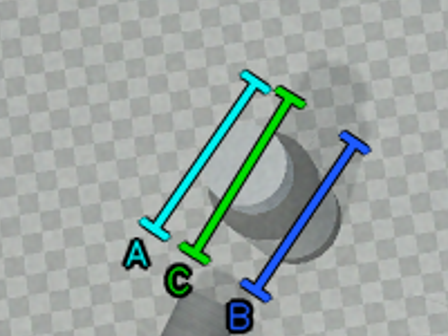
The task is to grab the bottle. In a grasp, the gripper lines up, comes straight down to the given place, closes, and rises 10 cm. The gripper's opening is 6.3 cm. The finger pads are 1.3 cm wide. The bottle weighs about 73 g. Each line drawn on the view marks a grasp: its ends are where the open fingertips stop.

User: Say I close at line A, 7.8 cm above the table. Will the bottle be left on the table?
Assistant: Yes
